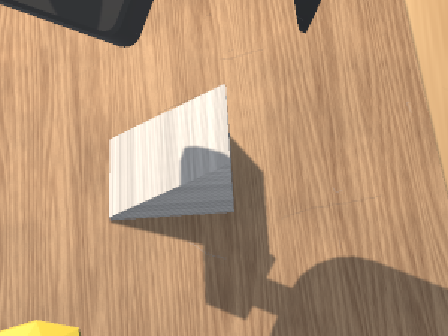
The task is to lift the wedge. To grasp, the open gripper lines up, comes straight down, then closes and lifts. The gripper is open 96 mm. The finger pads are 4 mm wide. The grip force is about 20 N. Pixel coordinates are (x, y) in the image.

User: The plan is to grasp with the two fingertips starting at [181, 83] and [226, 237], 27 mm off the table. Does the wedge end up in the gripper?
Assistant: Yes
